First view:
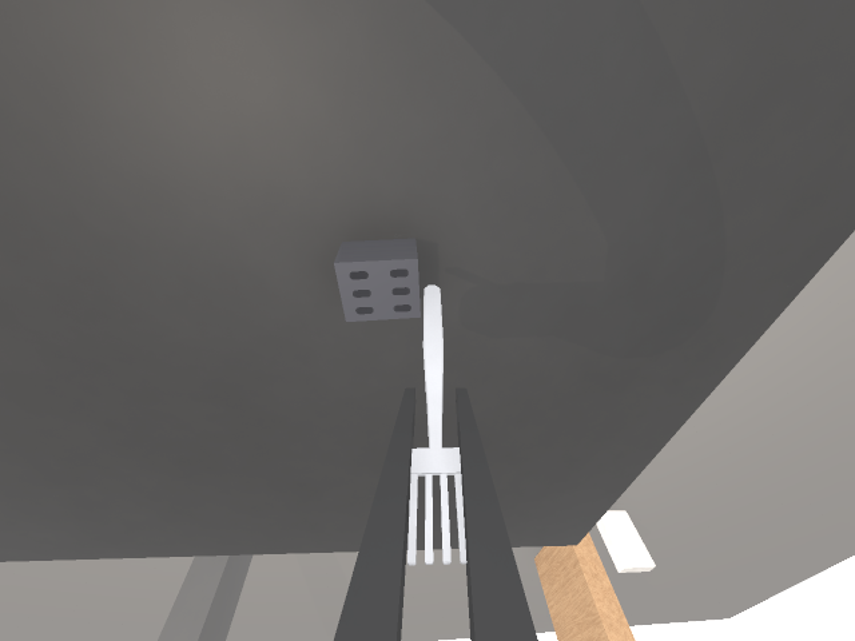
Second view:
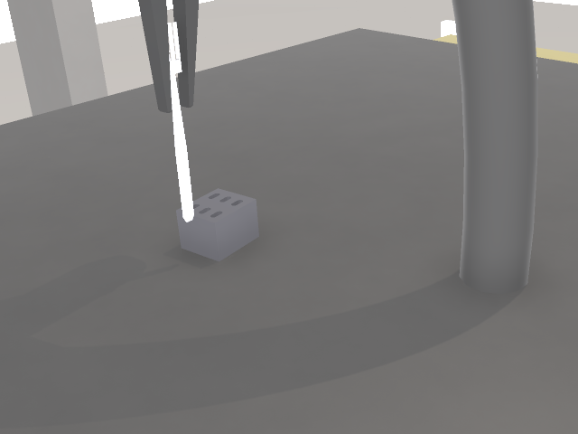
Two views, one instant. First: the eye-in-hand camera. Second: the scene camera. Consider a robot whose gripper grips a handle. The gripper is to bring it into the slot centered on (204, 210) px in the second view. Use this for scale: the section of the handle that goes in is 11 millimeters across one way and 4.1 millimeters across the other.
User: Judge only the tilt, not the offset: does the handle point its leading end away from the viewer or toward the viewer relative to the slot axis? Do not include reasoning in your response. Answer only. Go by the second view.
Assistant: toward
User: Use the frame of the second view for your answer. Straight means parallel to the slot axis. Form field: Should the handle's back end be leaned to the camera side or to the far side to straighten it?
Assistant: The back end should be leaned 5° to the camera side.
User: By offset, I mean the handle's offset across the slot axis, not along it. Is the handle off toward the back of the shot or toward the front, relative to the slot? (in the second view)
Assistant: Toward the front
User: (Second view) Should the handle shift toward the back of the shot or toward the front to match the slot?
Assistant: Toward the back
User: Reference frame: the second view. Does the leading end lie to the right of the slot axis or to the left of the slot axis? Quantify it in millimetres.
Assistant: left, 13.9 mm
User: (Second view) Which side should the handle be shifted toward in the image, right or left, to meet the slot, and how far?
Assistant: Right, 13.9 mm
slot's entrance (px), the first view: (401, 291)
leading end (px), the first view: (432, 286)
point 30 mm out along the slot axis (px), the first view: (401, 315)
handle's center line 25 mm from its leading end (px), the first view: (432, 308)
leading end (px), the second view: (189, 220)
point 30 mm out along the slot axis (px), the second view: (200, 178)
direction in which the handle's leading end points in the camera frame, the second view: [0.06, 0.93, 0.36]
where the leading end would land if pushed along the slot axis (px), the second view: (189, 220)
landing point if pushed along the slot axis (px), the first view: (432, 286)
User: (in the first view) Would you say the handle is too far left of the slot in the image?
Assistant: No
